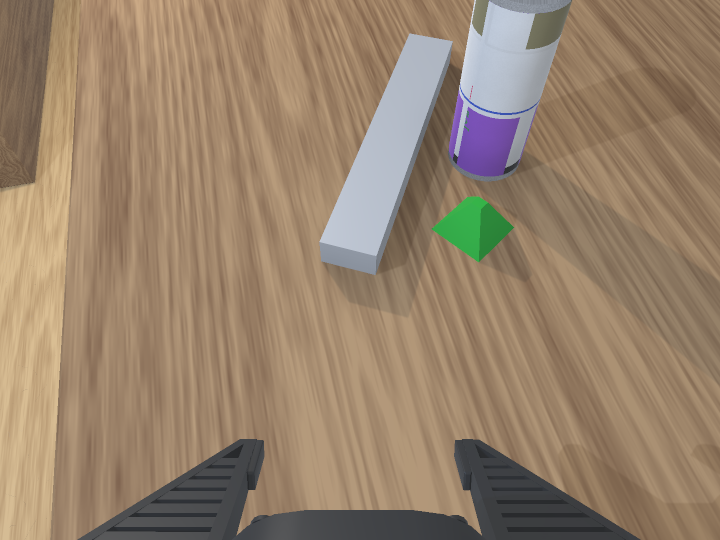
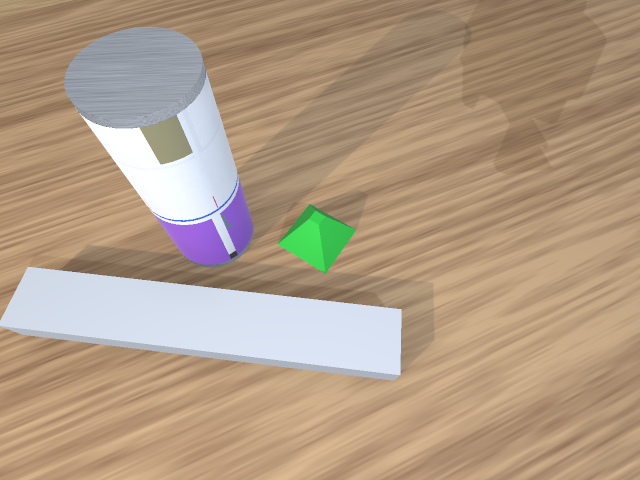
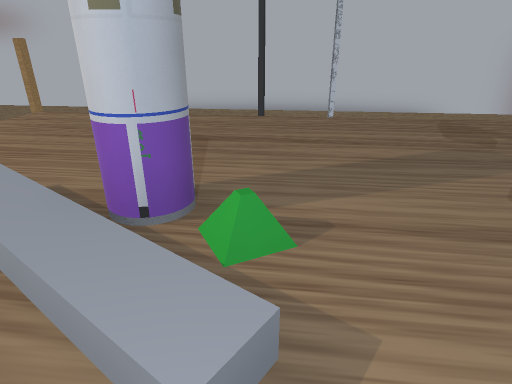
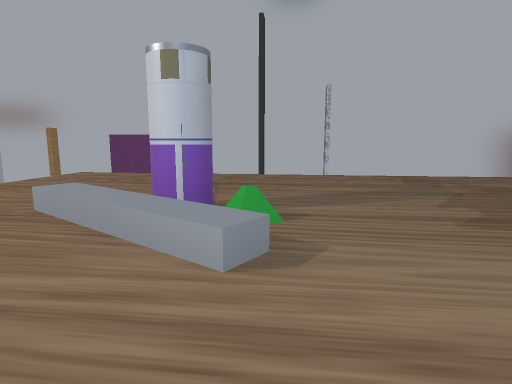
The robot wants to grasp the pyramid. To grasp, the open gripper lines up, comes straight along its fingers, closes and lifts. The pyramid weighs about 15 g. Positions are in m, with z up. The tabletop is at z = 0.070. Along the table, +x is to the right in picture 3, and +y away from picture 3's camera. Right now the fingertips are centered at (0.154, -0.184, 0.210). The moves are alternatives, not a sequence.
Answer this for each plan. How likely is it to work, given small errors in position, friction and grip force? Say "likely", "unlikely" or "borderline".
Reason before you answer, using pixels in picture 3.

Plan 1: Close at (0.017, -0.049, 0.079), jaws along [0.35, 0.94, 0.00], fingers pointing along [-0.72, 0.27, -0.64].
Open fingertips: (255, 251) and (288, 203)
Their height above the table: 0.009 m
Way in: clear.
The fingers overlap it by 0.004 m from their tips.
They meet a corner or a slope.
That's too steep for friction to hold.
Answer: unlikely

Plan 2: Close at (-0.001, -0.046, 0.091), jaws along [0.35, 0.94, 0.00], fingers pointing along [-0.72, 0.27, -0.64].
Open fingertips: (213, 225) and (256, 182)
Their height above the table: 0.021 m
Way in: clear.
The fingers overlap it by 0.010 m from their tips.
They meet a corner or a slope.
That's too steep for friction to hold.
Answer: unlikely
